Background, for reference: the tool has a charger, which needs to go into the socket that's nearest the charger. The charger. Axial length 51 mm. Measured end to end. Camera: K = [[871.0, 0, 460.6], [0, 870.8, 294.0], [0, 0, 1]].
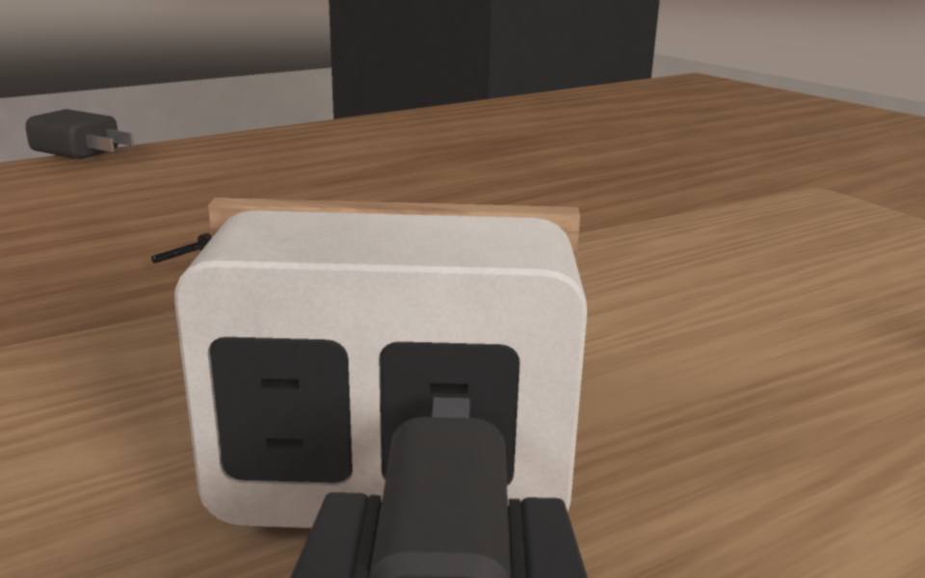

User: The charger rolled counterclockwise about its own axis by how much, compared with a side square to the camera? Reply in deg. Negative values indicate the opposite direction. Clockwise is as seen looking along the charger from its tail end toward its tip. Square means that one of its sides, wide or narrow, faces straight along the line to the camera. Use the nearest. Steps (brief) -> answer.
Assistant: Across its tip, its midline runs from (433, 430) to (469, 431)
Square to the camera, that would run from (433, 430) to (469, 432)
So it's rolled about 2° counterclockwise
=> 2

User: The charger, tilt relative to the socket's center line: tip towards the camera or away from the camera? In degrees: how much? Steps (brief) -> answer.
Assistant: Tip at (451, 431)
30 mm back along its center line: (445, 542)
If it were straight, that would be at (445, 542)
The difference has a component of 0.0 px towards the camera
At about 5.41 px/mm, that's 0.0 / 5.41 = 0.0 mm
Its tail end leans asin(0.0 / 30) = 0° that way
=> 0°

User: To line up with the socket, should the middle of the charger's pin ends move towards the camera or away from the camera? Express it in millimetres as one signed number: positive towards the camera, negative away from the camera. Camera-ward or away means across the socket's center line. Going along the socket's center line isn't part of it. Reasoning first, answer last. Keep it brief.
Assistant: Tip at (451, 431), socket at (448, 418)
Gap along the axis ≈ 3.4 mm
Pushed straight in, it lands at (452, 420)
Its miss has a component of 1.9 px away from the camera
Scale that way ≈ 4.69 px/mm
Offset = 1.9 / 4.69 = 0.4 mm
=> 0.4

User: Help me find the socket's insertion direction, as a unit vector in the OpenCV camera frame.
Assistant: [0.02, -0.41, 0.91]

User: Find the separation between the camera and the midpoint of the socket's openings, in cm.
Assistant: 16.0 cm

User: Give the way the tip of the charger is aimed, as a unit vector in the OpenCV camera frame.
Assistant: [0.02, -0.41, 0.91]

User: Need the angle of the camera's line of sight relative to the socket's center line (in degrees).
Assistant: 32°
